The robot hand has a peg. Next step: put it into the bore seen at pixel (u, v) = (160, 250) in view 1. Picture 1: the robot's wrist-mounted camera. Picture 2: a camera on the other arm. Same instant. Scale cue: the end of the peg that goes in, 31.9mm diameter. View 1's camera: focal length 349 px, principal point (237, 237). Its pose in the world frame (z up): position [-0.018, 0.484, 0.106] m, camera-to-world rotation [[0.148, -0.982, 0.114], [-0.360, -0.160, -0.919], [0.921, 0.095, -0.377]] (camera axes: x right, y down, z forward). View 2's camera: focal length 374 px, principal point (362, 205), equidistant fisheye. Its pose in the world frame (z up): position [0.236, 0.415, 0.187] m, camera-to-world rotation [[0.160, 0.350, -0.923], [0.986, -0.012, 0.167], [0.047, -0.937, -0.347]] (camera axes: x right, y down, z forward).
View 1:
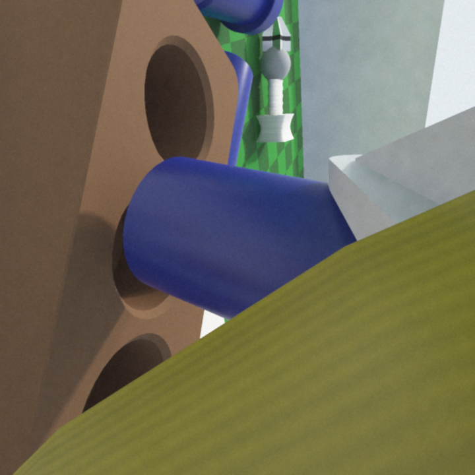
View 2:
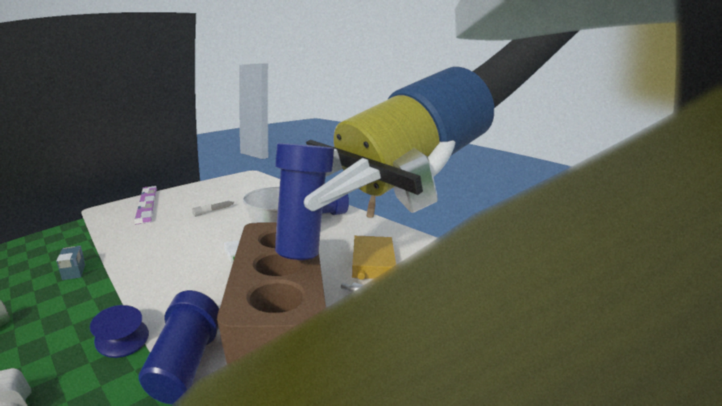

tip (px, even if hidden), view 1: (169, 221)
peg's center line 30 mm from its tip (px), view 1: (280, 255)
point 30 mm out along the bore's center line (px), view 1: (257, 263)
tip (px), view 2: (296, 253)
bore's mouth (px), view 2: (278, 262)
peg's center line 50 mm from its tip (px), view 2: (302, 186)
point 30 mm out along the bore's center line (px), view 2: (276, 226)
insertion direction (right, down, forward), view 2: [-0.05, 0.94, 0.35]
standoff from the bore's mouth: 10.9 mm
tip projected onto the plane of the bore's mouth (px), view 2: (297, 266)
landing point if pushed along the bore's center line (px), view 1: (133, 218)

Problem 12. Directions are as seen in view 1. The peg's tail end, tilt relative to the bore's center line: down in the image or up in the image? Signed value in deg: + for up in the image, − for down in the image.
-9

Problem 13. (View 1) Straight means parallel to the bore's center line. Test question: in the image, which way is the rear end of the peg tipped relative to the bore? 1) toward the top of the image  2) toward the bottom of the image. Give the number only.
2

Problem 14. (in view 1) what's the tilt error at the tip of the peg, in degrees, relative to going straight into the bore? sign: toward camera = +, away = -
-6°

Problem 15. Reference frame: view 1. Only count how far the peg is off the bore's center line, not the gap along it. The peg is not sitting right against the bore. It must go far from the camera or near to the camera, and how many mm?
Far from the camera, by 13.7 mm.

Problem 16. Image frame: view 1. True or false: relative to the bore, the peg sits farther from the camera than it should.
False

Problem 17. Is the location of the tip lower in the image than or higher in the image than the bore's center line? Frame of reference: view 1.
higher

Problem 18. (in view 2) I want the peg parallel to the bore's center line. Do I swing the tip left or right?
right

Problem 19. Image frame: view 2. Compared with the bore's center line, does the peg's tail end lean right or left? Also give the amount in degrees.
right, 6°
